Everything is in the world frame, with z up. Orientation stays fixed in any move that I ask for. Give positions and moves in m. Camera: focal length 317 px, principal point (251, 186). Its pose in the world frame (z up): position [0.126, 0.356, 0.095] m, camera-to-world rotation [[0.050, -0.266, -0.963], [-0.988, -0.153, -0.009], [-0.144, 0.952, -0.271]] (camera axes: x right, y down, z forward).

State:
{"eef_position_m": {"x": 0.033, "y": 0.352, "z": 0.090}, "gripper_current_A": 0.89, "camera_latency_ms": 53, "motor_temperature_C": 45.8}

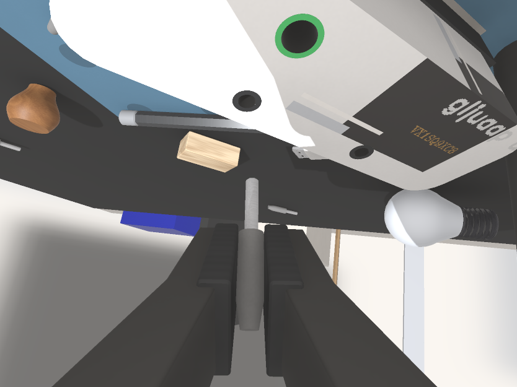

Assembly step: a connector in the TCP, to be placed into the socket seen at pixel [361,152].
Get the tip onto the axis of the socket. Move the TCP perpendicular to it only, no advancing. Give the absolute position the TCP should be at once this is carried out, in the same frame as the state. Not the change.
{"x": 0.045, "y": 0.322, "z": 0.083}
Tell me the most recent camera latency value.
53 ms
